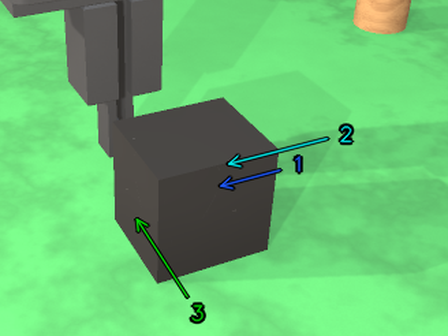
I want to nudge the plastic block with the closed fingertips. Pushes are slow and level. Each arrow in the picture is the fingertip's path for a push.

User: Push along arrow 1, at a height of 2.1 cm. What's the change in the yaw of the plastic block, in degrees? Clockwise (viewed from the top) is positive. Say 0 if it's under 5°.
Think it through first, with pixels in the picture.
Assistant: The push goes from (280, 170) to (221, 185).
In the picture, it goes mostly left.
The center of mass is at (191, 186). Projected to the push's height, it's at (191, 192).
The push's line passes through the center of mass.
Pushing left, through the center of mass, slides it with almost no turn.
Answer: 0
